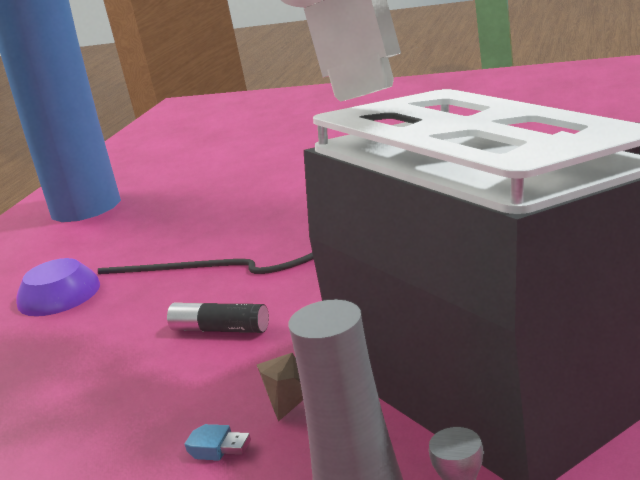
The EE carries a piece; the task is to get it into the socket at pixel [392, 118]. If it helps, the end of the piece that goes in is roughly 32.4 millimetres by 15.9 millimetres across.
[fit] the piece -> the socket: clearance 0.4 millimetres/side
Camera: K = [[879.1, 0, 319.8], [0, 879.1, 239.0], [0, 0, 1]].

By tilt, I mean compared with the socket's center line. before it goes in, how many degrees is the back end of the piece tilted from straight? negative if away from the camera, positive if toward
-13°
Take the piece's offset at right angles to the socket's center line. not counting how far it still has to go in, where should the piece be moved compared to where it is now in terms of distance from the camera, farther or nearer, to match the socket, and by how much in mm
nearer, 19 mm
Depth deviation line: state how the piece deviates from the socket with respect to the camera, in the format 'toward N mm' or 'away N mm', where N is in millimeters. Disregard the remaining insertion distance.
away 19 mm
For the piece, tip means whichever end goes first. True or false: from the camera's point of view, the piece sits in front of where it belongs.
False
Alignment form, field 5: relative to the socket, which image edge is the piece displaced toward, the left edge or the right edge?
Left edge
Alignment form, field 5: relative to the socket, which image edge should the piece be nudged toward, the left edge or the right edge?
Right edge
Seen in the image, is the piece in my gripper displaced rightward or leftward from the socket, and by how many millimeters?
Leftward, 11 mm
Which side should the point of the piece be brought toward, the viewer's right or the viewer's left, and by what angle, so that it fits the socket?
The viewer's left, 13°
